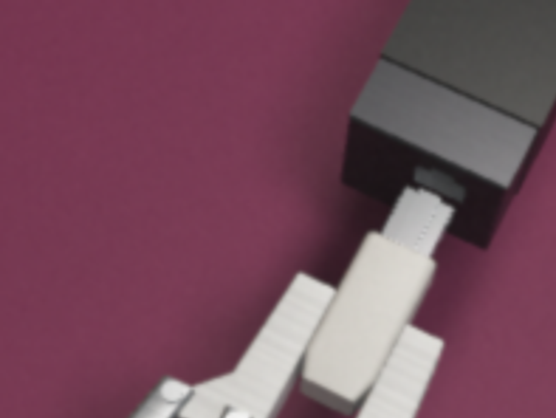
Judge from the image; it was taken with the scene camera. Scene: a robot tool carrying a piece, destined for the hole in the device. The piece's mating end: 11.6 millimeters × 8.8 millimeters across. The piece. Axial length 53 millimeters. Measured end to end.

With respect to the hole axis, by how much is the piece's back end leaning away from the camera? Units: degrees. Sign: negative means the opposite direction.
+0.1
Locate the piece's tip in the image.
[428, 203]
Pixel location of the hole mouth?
[439, 184]
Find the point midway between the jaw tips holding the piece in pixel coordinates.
[368, 318]
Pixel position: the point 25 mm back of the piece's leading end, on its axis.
[381, 293]
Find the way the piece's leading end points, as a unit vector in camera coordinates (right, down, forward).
[0.45, -0.80, 0.40]
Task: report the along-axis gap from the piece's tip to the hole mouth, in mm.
5.8
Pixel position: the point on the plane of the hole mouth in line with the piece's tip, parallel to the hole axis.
[439, 183]
